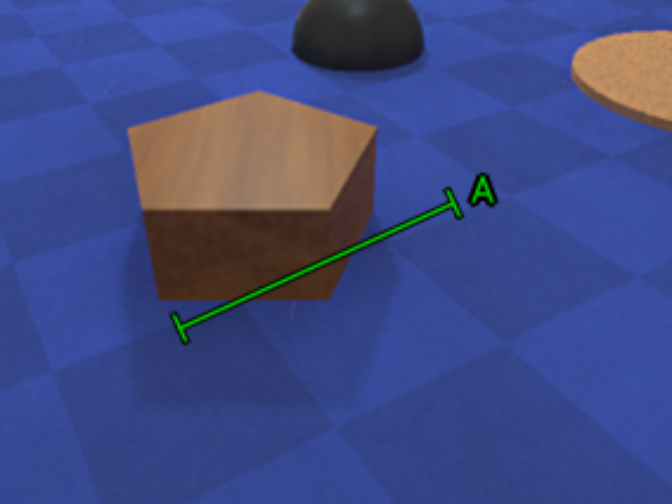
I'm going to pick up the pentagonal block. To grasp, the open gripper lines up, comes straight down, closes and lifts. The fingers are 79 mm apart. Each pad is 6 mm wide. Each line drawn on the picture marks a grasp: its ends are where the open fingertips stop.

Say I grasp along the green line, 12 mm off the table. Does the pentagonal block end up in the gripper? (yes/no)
no
